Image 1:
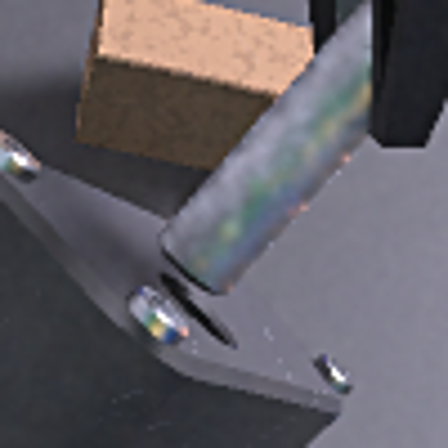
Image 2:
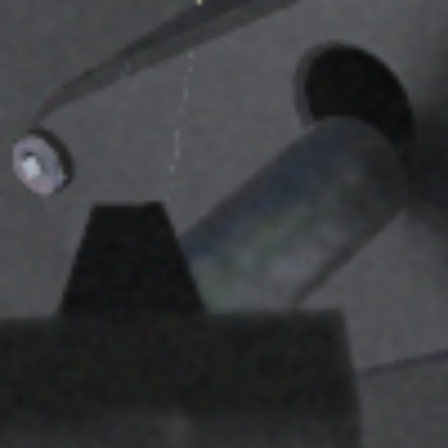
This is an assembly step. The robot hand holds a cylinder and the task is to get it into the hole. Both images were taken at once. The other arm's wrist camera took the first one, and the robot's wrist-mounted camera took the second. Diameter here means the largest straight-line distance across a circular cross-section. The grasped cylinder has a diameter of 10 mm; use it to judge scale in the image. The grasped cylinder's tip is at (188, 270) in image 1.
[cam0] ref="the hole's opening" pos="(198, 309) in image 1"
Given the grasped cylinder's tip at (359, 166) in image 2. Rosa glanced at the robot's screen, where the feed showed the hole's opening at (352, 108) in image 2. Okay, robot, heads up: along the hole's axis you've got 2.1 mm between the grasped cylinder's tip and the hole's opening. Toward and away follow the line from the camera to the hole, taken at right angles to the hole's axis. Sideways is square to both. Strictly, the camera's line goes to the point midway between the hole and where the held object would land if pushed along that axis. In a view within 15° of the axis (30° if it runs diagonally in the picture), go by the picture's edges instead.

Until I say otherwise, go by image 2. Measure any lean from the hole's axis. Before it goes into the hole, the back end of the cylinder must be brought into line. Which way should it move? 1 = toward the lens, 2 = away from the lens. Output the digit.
2

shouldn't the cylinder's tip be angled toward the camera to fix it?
yes

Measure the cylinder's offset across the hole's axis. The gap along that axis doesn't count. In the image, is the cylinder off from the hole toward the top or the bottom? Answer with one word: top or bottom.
bottom

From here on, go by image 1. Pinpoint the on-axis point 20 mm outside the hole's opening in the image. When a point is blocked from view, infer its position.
(324, 183)

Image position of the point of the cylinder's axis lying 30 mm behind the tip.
(364, 71)

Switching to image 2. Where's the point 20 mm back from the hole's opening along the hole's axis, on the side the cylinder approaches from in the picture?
(202, 216)

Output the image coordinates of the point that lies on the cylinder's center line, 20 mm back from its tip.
(224, 282)

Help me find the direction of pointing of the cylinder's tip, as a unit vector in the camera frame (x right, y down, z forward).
[0.63, -0.41, 0.66]

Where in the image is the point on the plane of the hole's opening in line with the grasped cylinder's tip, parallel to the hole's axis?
(373, 155)

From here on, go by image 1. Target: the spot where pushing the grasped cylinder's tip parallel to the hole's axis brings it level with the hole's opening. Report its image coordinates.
(175, 283)

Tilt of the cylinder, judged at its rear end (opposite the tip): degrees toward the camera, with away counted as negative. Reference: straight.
3.1°

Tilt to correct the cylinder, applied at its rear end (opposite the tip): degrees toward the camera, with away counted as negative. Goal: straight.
-3.1°
